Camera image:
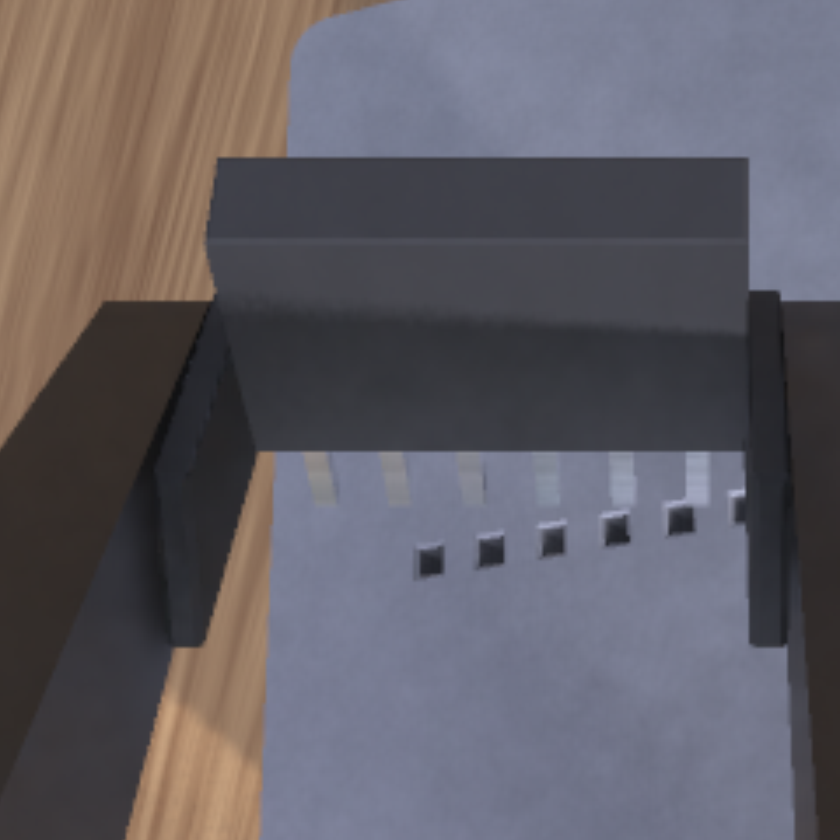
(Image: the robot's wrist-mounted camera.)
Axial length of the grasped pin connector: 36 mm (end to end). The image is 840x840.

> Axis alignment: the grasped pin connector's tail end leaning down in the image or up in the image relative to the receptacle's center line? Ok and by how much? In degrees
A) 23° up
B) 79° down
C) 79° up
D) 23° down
A

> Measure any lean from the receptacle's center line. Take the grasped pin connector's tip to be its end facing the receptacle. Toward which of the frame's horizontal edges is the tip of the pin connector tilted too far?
Toward the bottom edge

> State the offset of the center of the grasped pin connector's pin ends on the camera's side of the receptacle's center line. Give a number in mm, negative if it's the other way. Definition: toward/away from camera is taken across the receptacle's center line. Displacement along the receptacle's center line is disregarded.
0

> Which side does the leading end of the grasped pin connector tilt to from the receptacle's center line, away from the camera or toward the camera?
Away

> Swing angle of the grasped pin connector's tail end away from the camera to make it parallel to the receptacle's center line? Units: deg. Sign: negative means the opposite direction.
15

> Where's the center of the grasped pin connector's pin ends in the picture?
[512, 496]

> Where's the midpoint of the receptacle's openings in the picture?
[583, 534]

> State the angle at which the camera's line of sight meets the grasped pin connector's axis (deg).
28°

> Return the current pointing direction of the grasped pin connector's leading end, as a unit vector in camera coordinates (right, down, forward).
[0.00, 0.68, 0.73]

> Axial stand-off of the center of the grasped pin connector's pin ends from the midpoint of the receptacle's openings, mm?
11 mm

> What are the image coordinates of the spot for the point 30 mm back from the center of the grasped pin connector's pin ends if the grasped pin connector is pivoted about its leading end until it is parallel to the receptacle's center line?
[276, 376]

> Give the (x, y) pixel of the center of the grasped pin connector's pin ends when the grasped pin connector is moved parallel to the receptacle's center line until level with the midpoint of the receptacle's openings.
[585, 533]

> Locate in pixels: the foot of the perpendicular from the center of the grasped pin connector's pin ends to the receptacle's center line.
[509, 497]
